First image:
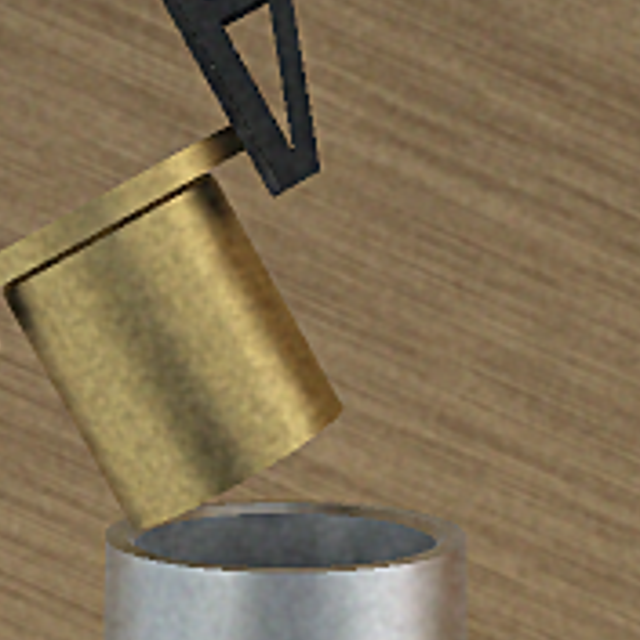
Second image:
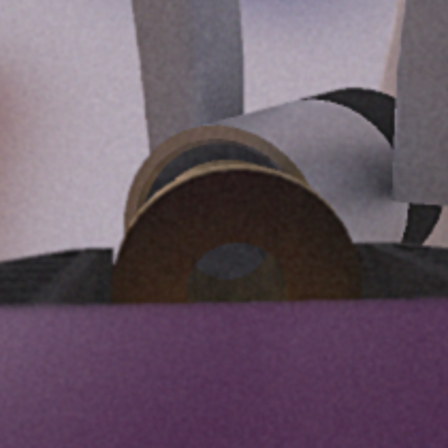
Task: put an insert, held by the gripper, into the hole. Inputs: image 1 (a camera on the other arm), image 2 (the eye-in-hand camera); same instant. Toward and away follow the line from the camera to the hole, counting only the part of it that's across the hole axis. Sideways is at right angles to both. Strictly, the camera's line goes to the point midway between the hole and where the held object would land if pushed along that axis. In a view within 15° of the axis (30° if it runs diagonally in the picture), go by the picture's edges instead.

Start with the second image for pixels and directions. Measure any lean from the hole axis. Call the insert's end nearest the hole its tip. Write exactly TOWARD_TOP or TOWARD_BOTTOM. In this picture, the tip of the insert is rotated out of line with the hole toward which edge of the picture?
TOWARD_TOP
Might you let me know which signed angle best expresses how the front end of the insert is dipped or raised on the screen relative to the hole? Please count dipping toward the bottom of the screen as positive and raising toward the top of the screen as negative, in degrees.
-13°
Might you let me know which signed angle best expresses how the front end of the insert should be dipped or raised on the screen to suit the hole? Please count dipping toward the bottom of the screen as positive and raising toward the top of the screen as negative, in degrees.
+13°
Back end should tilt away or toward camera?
away
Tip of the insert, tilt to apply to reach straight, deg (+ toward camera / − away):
27°
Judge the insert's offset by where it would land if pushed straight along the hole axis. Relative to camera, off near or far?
Near
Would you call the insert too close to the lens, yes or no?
Yes
